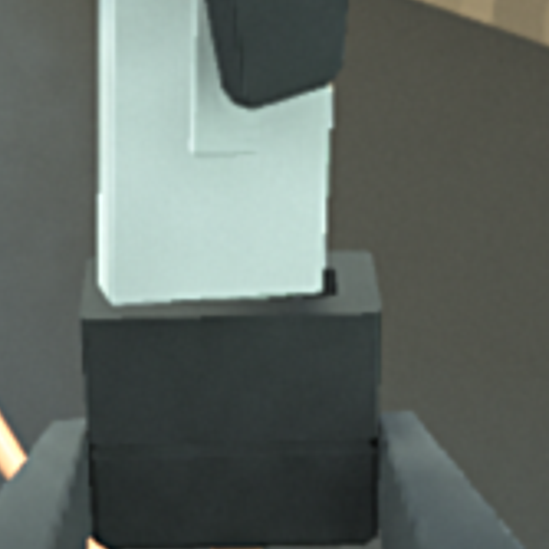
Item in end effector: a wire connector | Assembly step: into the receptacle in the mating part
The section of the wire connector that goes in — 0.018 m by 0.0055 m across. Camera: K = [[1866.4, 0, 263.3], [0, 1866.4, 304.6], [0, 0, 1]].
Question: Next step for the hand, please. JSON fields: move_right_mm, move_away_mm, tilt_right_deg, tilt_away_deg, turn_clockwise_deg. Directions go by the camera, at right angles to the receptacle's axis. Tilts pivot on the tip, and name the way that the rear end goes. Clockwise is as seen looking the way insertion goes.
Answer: {"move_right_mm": 1.7, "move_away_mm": 7.0, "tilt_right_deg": -3, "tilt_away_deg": -6, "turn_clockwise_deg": 14}
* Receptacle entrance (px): (230, 283)
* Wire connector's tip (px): (210, 289)
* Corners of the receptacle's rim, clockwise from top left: (124, 271), (335, 267), (339, 296), (121, 301)
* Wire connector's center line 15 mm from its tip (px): (215, 114)
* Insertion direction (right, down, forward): [0.01, 0.91, 0.42]
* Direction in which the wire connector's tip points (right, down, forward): [-0.03, 0.94, 0.33]
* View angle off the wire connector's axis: 71.1 deg
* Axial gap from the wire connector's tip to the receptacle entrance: 2.6 mm
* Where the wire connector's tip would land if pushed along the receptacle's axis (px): (211, 318)
